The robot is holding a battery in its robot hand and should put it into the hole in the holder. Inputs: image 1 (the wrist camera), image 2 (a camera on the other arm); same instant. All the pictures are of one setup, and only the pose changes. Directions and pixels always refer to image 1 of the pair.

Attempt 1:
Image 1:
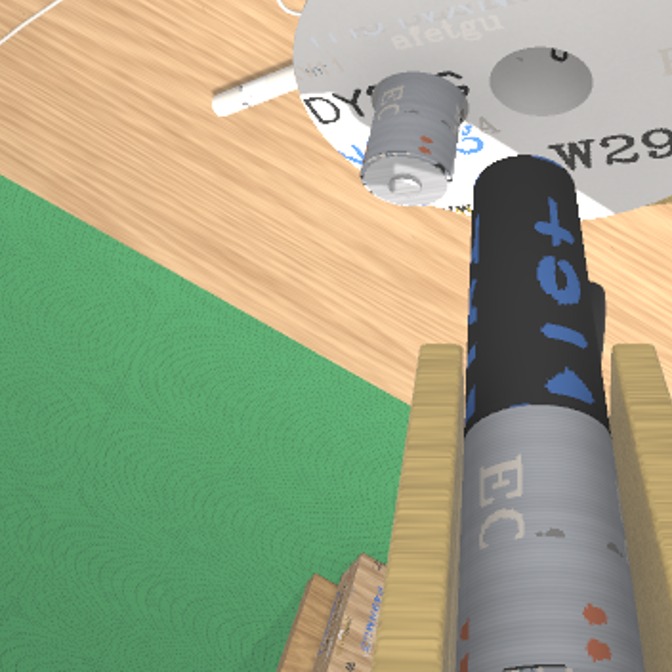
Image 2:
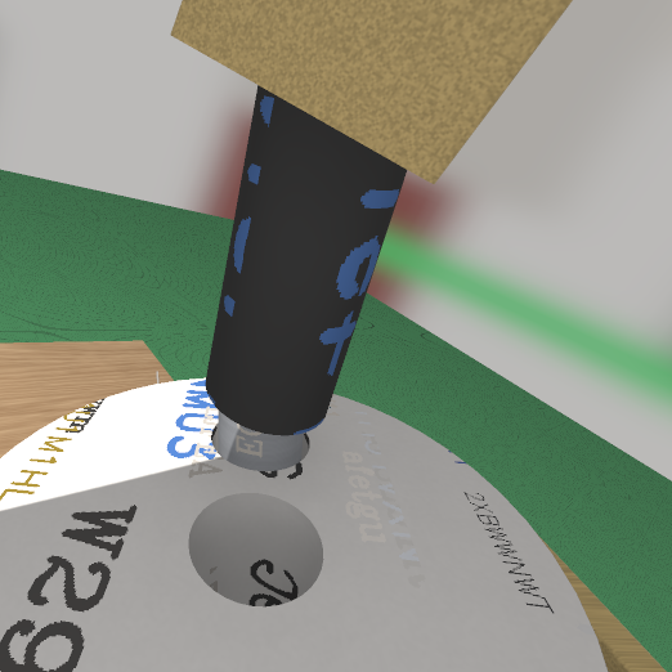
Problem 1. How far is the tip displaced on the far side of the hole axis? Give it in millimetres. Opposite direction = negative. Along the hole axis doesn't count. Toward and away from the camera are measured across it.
+0.2
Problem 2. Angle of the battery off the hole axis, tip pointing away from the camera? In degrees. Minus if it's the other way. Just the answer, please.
+11
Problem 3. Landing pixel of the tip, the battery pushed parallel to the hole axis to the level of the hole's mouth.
(526, 83)

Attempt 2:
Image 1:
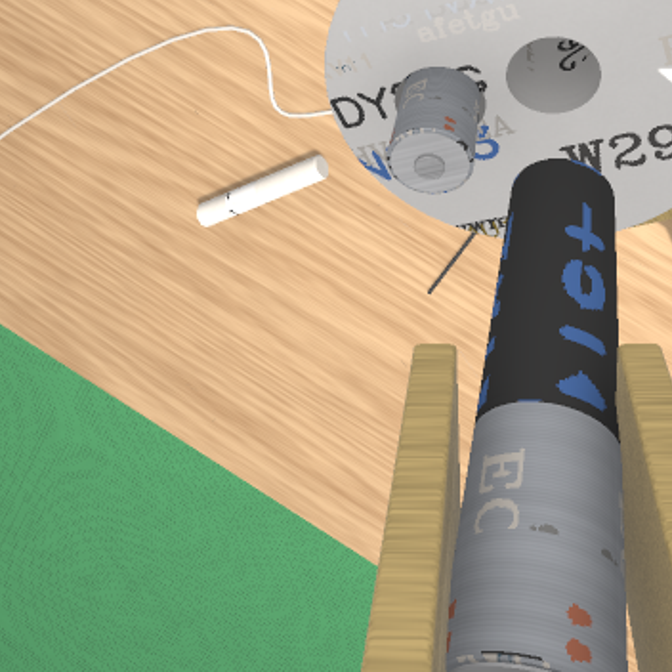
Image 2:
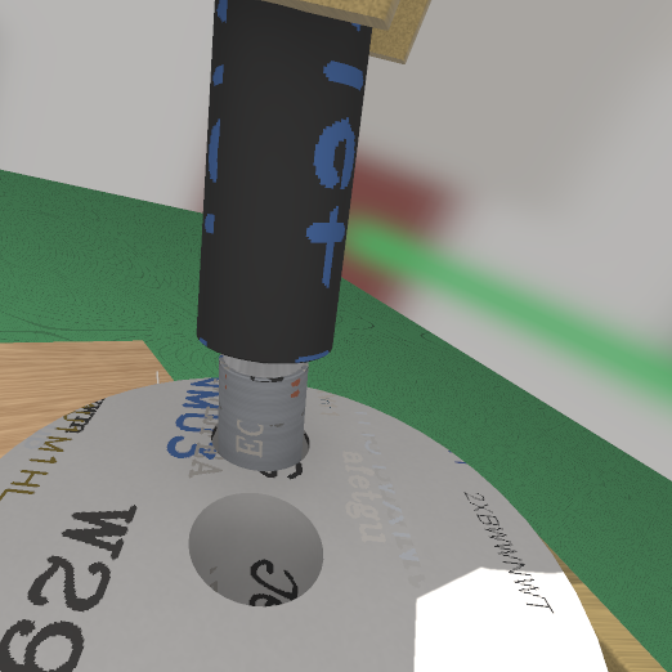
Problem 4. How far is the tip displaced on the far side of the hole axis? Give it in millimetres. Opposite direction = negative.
0.0
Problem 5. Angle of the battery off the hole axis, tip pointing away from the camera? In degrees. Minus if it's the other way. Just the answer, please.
+1
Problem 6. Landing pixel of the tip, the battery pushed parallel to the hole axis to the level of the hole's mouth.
(554, 76)

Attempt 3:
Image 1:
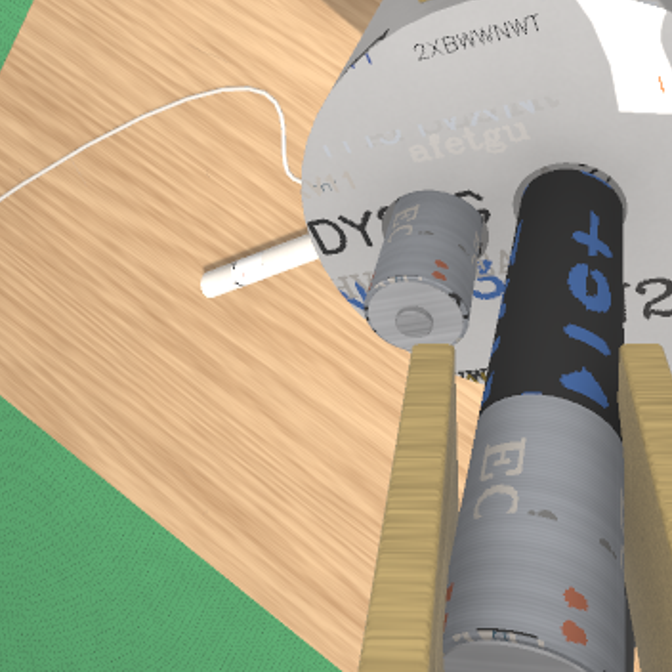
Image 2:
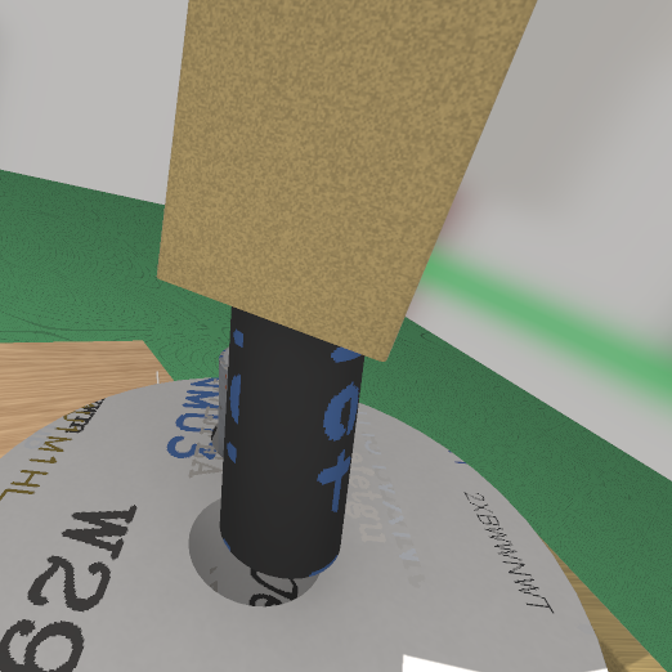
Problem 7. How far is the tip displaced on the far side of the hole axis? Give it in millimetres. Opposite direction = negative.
-2.9
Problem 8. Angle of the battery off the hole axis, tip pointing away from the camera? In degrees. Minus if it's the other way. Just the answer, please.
0
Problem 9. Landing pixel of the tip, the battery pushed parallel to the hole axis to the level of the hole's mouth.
(571, 192)
